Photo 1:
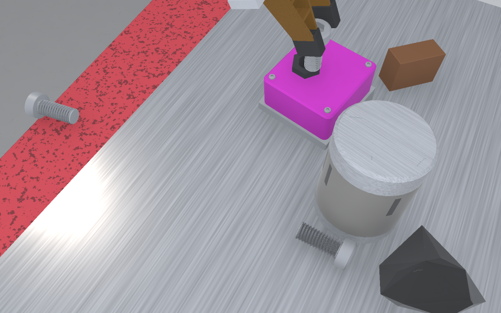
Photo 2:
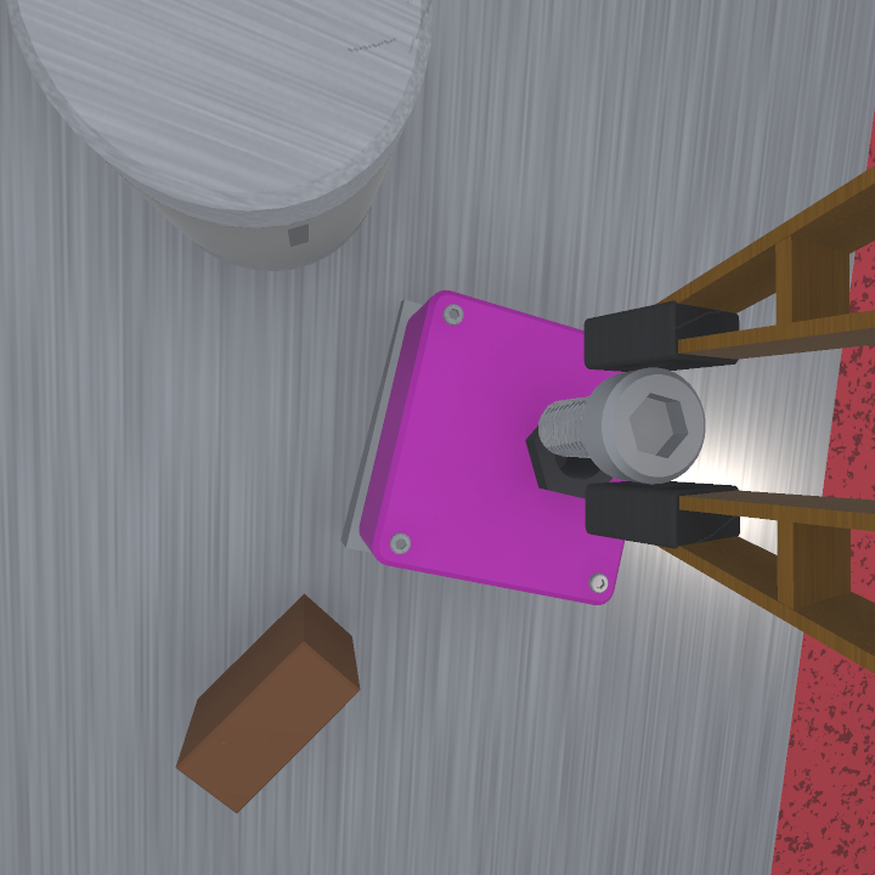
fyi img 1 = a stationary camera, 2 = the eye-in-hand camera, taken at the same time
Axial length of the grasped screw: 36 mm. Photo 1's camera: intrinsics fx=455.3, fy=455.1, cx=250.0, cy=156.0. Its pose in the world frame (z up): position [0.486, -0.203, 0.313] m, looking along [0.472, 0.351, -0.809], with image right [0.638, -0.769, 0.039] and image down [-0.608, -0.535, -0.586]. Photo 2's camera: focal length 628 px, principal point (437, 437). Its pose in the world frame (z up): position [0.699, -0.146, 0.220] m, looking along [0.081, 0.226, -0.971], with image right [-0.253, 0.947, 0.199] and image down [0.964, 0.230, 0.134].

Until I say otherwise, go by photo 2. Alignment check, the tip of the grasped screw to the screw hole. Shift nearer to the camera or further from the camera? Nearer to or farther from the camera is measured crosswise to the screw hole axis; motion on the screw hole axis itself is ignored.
further
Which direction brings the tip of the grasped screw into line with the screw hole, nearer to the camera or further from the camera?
further
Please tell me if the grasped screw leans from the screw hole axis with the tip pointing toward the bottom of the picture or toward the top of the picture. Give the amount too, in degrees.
0 deg
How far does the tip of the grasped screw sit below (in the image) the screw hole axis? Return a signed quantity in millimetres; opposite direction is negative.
-5.1
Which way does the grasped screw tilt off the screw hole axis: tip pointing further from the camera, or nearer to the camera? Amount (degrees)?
0 deg
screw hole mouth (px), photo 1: (306, 61)
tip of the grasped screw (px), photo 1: (312, 65)
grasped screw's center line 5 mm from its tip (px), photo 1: (313, 60)
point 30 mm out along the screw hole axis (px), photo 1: (309, 30)
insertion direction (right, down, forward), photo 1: [0.05, 0.50, 0.87]
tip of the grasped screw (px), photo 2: (562, 428)
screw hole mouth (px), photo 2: (580, 452)
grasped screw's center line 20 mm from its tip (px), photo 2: (609, 427)
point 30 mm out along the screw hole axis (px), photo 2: (658, 456)
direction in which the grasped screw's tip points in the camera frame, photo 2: [-0.23, 0.00, 0.97]
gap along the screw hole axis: 4.3 mm
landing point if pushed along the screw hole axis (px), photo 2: (554, 428)
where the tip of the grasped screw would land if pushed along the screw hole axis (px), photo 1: (312, 69)
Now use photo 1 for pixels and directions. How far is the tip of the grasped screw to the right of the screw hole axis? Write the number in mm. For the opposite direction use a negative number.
4.3
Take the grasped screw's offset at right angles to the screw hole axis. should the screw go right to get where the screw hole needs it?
no
